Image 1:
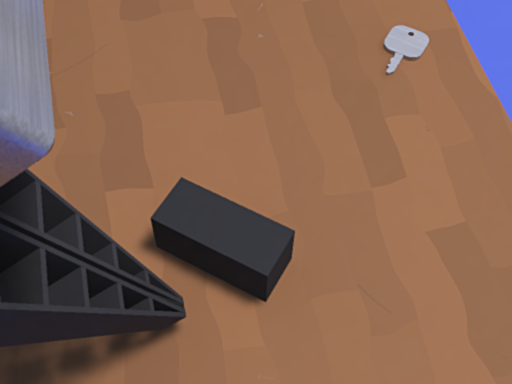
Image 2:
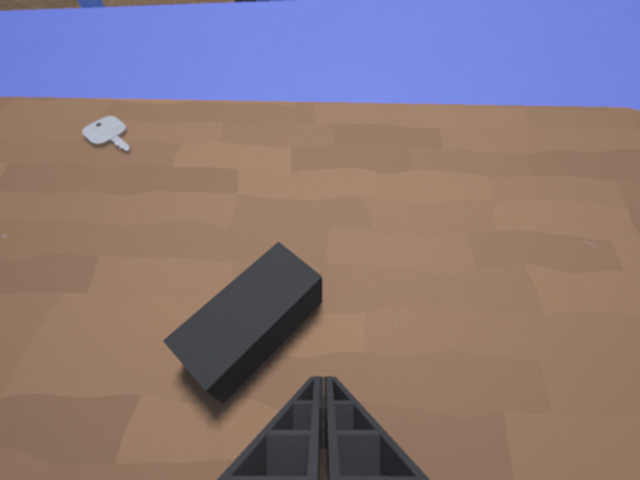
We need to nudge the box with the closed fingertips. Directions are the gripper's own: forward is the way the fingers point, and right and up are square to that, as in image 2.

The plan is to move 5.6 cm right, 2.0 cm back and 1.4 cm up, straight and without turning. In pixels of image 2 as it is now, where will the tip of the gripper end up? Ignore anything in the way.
(480, 380)

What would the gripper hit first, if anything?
Nothing
